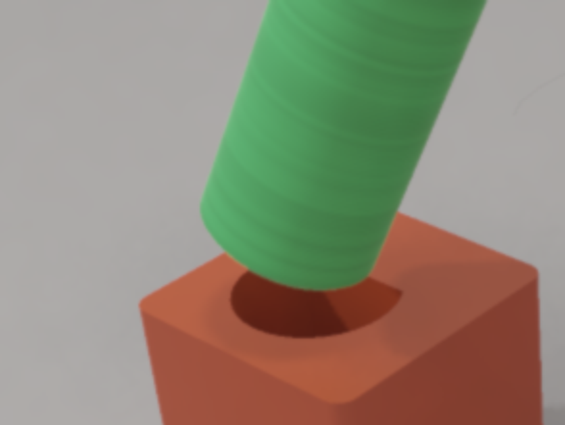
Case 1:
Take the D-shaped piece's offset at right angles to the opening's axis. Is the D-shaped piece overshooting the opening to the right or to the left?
left
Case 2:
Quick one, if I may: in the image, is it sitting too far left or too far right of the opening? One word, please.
left
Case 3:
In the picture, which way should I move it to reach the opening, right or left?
right
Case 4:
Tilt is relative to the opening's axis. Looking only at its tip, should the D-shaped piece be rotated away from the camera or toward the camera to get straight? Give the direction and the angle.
Toward the camera, 5°
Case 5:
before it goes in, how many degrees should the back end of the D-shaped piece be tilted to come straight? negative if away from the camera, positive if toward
-5°
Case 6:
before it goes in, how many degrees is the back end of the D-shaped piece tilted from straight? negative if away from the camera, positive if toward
+5°
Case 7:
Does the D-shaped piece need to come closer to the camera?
No.
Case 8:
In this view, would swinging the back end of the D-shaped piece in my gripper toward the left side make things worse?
No
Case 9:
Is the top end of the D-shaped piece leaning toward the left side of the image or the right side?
Right side
